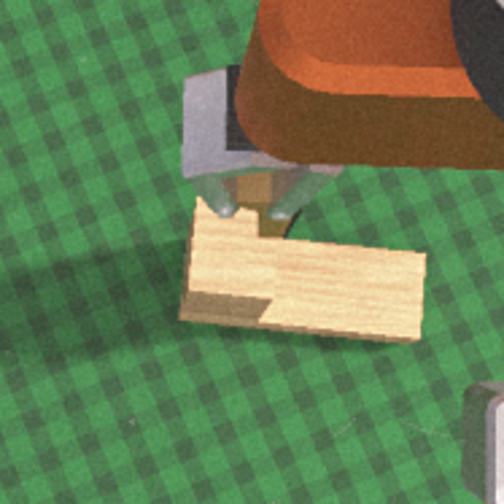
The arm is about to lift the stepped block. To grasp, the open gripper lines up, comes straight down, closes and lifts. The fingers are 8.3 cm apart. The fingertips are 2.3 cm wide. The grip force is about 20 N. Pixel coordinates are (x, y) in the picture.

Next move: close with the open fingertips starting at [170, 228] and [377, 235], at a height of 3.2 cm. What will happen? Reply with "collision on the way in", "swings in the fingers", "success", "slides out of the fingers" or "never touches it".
success
